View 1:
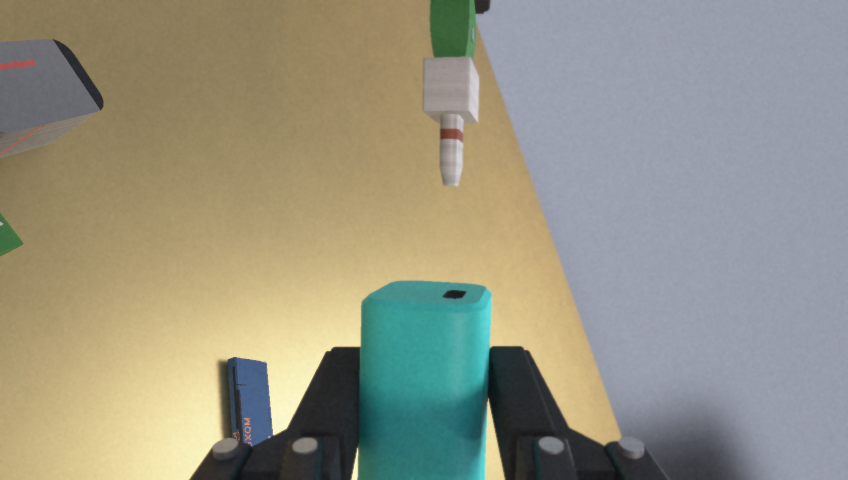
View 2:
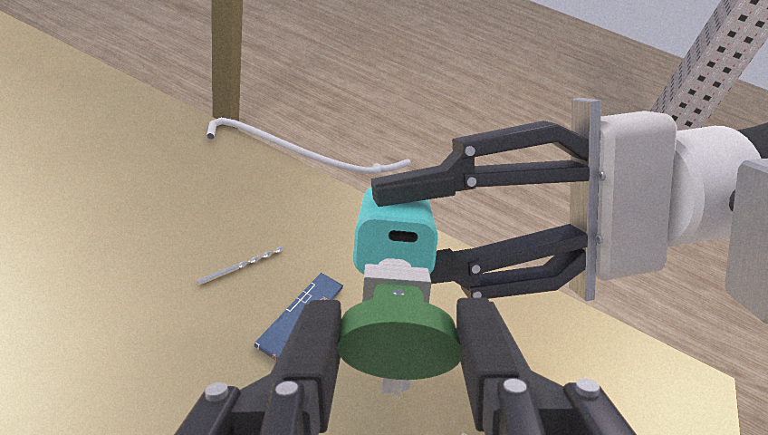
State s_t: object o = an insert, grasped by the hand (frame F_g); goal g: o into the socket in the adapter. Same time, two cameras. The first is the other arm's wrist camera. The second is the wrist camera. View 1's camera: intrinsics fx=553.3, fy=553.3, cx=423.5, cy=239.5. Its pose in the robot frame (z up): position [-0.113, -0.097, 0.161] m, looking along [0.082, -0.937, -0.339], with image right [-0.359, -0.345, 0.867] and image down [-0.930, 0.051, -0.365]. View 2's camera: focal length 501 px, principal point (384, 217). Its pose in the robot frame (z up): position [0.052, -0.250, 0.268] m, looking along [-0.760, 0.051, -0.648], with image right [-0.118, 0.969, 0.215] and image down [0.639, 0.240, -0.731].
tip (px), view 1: (450, 185)
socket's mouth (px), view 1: (454, 294)
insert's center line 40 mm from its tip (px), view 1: (454, 22)
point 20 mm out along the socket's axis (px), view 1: (457, 213)
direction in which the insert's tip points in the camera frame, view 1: [-0.02, 1.00, 0.09]
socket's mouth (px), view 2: (403, 236)
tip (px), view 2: (394, 262)
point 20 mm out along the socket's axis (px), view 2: (403, 251)
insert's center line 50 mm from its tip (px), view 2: (398, 323)
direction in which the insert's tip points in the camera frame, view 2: [0.00, -0.29, 0.96]
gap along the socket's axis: 26.9 mm
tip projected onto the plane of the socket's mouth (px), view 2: (394, 240)
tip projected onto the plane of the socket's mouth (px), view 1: (447, 291)
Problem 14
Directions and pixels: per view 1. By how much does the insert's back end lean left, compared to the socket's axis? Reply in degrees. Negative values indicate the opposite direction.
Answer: 1
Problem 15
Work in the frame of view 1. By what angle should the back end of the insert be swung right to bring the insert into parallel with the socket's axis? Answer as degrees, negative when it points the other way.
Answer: 1
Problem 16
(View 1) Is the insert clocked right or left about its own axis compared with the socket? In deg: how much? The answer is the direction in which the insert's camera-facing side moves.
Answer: 0 degrees
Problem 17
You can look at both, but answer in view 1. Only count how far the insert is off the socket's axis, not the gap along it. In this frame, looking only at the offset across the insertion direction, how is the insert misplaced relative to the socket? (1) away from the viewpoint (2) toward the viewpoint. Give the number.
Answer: 1
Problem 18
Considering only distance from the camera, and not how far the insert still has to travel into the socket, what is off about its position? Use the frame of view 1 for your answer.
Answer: It is too far from the camera
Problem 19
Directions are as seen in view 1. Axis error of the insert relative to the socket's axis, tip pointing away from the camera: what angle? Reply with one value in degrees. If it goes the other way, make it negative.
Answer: 1
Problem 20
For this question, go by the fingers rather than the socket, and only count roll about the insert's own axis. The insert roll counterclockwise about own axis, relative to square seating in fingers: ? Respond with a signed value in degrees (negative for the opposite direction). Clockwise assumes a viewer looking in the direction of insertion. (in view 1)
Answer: -6
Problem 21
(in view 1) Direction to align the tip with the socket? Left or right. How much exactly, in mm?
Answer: right, 1.9 mm
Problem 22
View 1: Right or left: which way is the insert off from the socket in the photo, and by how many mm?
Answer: Left, 1.9 mm
